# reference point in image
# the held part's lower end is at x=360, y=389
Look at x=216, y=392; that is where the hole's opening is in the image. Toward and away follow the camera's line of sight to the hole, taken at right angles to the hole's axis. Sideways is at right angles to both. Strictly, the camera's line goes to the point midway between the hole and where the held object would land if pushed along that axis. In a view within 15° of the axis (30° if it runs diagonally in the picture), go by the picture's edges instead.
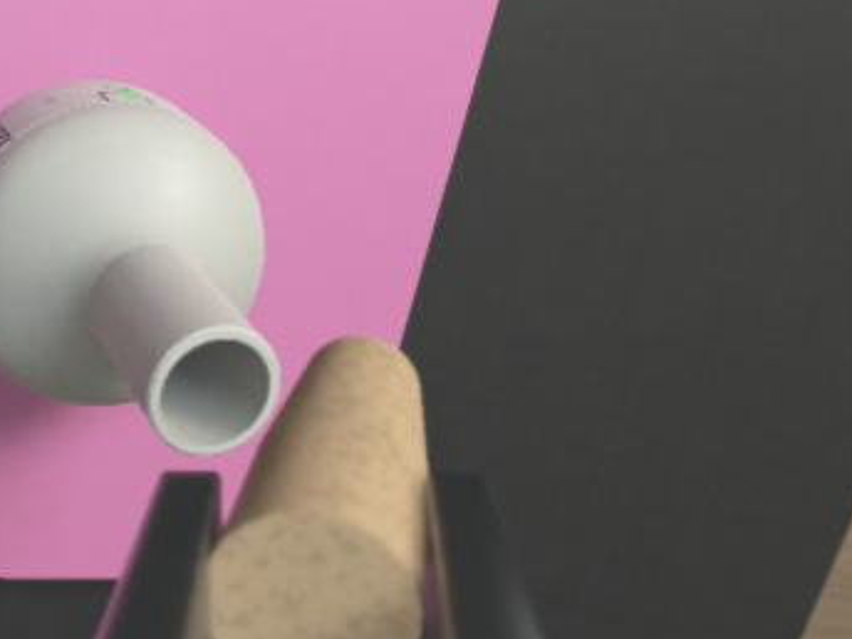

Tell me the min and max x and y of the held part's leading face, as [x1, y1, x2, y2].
[303, 335, 419, 441]
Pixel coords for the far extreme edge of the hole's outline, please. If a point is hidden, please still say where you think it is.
x=248, y=429
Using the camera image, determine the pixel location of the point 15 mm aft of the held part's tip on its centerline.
x=338, y=486
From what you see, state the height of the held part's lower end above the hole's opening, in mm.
36.1 mm
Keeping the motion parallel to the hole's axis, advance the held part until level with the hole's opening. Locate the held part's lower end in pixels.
x=224, y=253
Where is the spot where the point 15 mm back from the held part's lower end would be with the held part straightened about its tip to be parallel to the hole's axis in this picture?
x=446, y=474
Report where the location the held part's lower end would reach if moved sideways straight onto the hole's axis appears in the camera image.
x=344, y=565
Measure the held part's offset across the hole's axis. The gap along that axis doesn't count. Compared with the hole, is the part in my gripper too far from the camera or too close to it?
It's too close to the camera.
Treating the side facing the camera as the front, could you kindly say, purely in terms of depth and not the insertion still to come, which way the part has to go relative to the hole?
Toward the back
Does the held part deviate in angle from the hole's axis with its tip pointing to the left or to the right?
right
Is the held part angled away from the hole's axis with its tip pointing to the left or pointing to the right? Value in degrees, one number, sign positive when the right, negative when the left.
+27
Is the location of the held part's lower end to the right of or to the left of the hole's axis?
right
